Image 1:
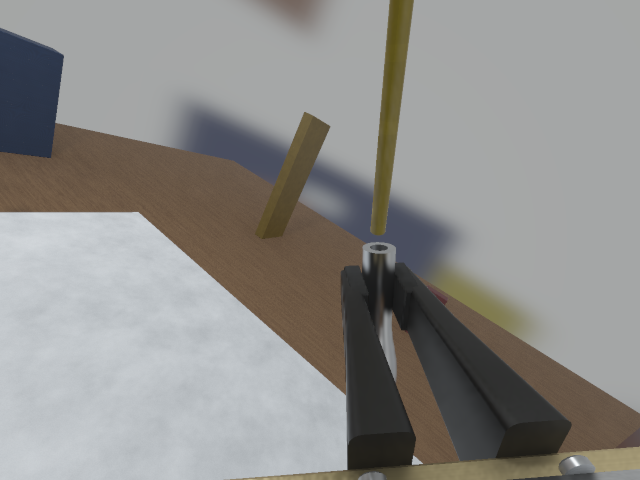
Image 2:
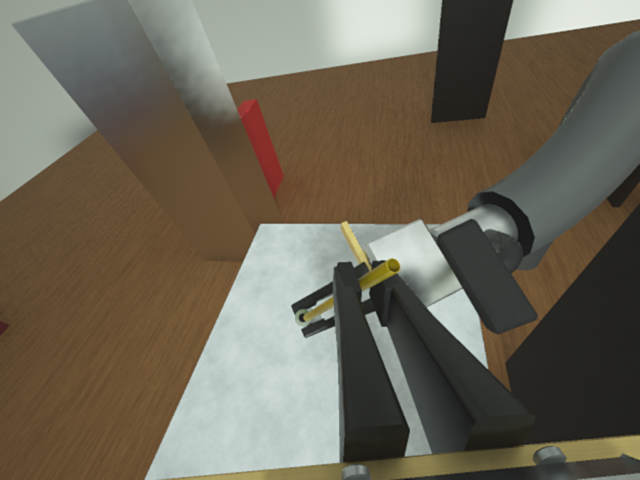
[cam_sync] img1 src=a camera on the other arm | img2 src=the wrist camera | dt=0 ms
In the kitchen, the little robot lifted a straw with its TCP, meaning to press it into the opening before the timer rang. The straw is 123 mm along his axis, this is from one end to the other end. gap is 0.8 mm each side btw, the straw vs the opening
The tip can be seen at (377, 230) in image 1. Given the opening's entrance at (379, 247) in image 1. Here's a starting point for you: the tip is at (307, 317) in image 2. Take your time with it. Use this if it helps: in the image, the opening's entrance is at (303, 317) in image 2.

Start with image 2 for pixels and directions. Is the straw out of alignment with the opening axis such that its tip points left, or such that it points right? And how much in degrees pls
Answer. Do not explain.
left, 18.7°
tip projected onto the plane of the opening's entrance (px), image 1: (377, 251)
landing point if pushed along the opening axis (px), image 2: (308, 317)
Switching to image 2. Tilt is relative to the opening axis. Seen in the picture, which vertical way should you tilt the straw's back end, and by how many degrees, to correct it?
Down, 6.8°
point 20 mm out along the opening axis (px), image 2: (299, 317)
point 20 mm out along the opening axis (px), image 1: (380, 194)
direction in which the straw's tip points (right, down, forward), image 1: [0.04, 0.78, 0.62]
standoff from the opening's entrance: 7.6 mm
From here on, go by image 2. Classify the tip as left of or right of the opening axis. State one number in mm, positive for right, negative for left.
3.8
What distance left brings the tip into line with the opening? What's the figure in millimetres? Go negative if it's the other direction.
3.8
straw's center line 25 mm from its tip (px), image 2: (316, 312)
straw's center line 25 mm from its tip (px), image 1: (384, 164)
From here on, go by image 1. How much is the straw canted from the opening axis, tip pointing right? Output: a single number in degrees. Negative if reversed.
-3.2
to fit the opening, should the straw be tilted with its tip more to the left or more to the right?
right
